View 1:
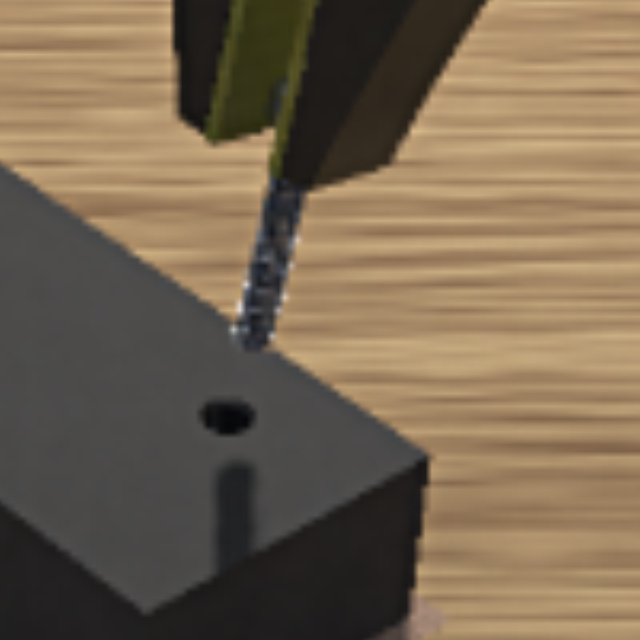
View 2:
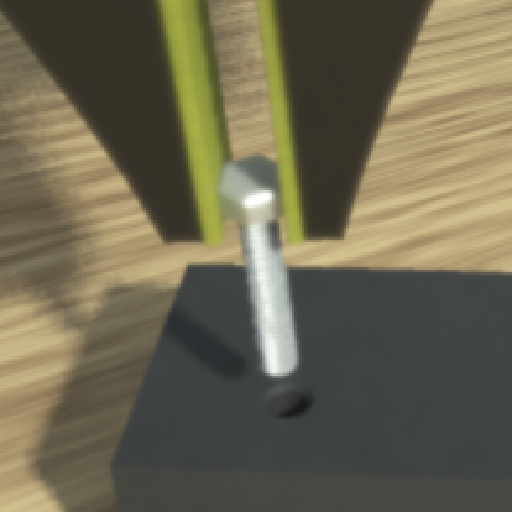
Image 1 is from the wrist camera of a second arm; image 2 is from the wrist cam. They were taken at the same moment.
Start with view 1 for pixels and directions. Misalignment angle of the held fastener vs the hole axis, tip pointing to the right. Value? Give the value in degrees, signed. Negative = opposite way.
-7
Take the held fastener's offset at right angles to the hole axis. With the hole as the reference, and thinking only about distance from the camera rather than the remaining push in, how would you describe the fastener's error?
Further from the camera than the target
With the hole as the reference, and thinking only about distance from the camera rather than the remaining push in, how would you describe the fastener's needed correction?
Closer to the camera
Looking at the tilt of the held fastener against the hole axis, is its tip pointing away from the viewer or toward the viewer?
Toward
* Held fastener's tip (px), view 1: [251, 343]
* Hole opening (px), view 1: [227, 416]
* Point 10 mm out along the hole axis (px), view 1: [235, 306]
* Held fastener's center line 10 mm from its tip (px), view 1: [279, 221]
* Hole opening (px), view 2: [287, 400]
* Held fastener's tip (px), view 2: [279, 362]
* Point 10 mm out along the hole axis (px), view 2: [277, 303]
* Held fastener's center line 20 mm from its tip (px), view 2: [252, 179]
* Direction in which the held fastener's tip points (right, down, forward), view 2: [0.00, 0.71, 0.71]
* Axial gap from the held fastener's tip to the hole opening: 5.7 mm
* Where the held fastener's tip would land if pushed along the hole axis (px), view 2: [284, 417]
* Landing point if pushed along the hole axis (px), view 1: [247, 405]
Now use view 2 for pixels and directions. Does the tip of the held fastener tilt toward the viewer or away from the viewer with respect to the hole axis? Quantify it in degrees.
Away, 11°
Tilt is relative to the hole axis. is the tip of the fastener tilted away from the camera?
yes
